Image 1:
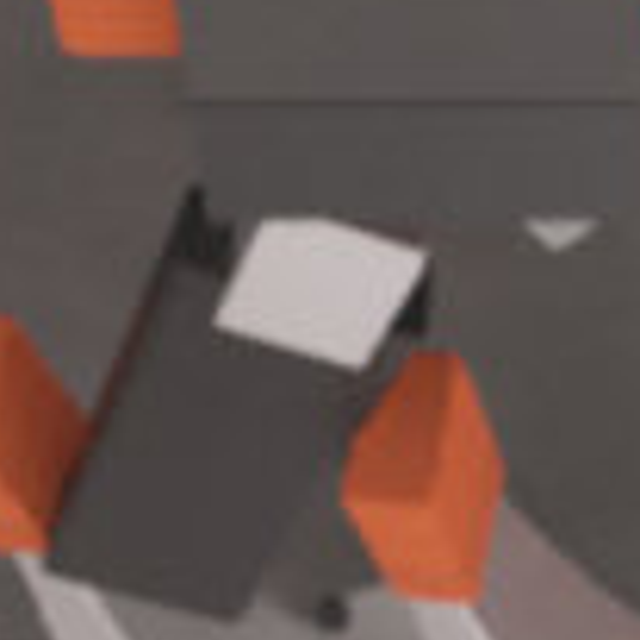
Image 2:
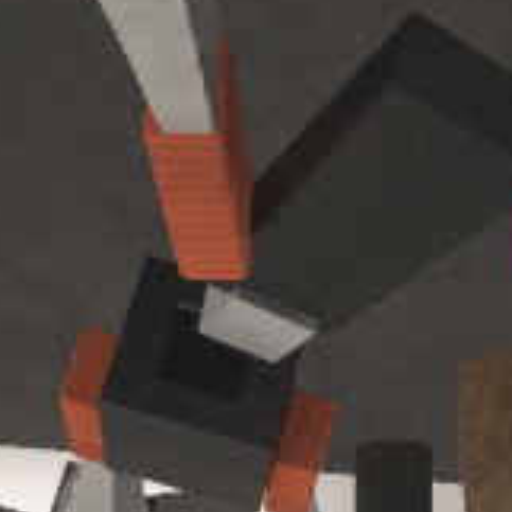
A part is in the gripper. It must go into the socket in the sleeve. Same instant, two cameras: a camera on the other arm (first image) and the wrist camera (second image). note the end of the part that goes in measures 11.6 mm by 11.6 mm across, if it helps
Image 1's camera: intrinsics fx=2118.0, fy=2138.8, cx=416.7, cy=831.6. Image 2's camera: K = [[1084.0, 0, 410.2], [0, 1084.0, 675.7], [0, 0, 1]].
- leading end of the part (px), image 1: (357, 169)
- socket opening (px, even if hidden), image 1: (417, 51)
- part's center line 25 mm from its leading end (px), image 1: (252, 365)
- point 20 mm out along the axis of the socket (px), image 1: (417, 232)
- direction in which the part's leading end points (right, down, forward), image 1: [0.36, -0.37, -0.86]
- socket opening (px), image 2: (208, 351)
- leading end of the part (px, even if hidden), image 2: (242, 311)
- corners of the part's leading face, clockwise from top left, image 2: (213, 259), (284, 290), (270, 361), (198, 332)
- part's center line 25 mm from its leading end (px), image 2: (324, 240)
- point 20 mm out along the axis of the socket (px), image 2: (214, 274)
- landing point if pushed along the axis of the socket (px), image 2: (237, 358)
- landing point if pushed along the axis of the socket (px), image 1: (351, 46)
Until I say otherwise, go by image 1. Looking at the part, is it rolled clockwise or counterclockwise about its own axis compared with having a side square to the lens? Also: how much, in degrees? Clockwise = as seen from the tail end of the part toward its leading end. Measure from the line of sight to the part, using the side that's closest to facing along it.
17° clockwise
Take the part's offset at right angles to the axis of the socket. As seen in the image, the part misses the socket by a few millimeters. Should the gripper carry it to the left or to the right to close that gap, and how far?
To the right, 4 mm
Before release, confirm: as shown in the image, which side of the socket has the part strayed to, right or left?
Left
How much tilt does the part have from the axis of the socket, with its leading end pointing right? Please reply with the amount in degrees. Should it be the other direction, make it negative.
21
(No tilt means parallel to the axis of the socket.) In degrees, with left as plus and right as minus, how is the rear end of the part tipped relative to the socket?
+21°
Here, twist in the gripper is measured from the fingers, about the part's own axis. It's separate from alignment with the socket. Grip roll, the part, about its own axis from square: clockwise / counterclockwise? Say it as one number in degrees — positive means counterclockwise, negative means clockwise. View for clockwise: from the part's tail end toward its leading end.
-11
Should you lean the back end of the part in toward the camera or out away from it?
away
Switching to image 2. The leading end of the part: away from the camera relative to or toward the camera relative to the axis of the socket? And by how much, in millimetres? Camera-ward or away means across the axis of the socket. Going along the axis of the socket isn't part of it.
0 mm
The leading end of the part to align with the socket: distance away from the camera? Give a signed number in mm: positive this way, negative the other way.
0
